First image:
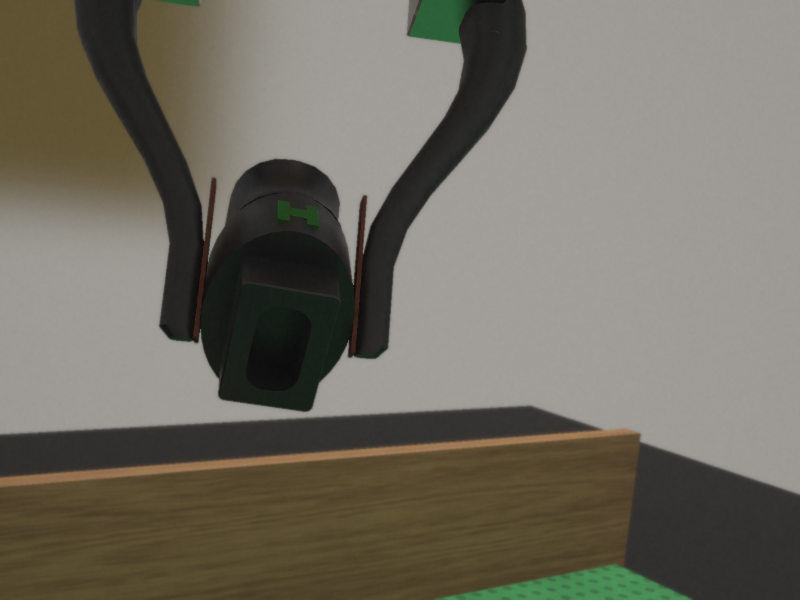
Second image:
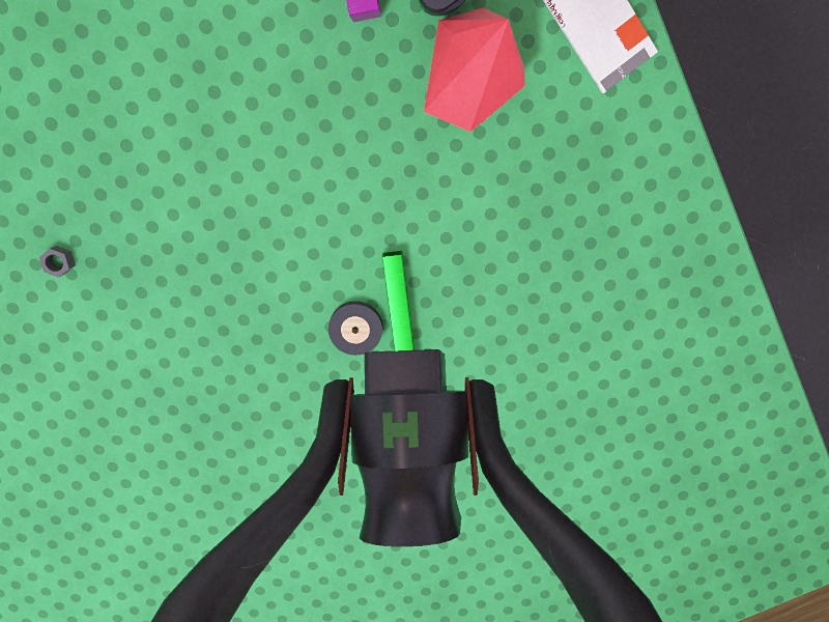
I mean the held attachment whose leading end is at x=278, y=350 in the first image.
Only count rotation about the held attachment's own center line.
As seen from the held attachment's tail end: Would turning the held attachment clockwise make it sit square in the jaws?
yes
